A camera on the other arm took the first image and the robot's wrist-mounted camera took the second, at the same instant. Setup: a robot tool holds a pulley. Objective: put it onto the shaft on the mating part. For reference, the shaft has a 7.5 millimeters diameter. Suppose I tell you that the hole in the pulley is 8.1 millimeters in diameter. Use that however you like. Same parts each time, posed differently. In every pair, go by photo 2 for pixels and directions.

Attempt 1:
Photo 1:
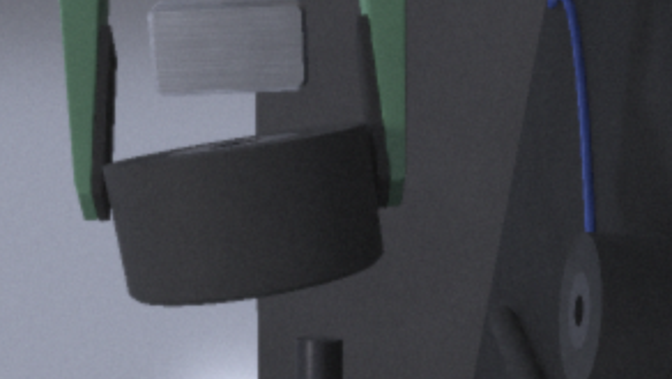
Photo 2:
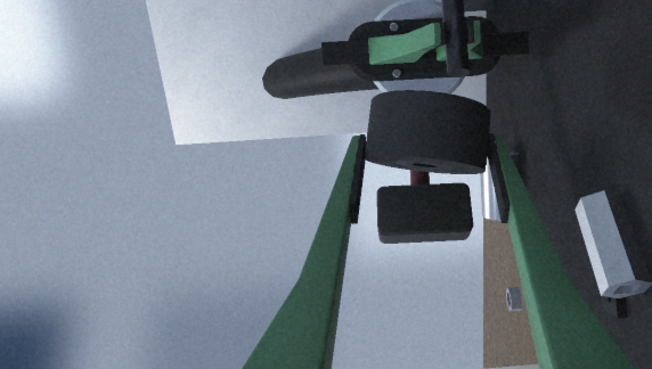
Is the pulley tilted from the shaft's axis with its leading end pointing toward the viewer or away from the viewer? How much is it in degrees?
Toward, 6°
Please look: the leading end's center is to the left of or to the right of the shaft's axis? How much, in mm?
Left, 10 mm
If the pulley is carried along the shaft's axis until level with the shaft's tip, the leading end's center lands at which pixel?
(428, 77)

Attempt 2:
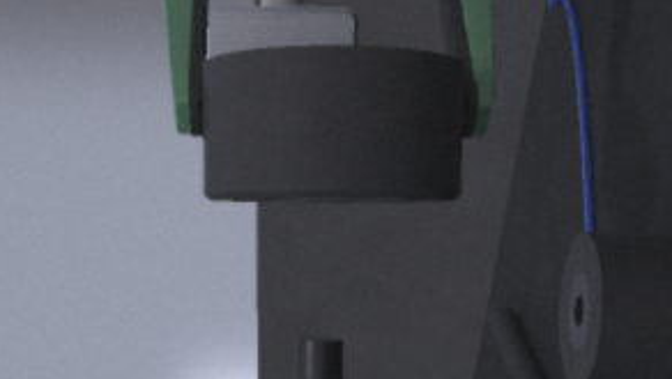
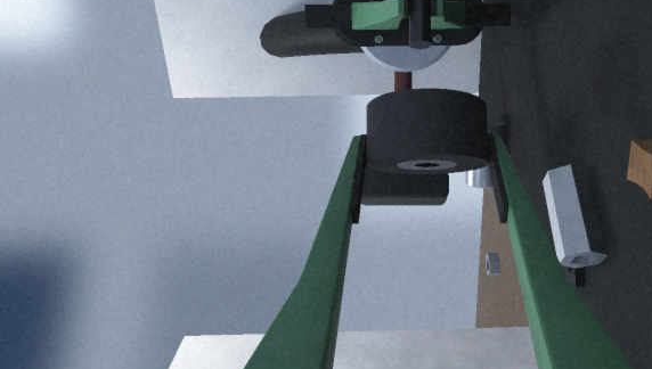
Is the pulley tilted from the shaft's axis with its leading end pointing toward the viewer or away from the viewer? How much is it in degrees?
0°
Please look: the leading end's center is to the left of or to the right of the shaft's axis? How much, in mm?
Right, 2 mm
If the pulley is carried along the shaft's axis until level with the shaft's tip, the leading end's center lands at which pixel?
(425, 44)
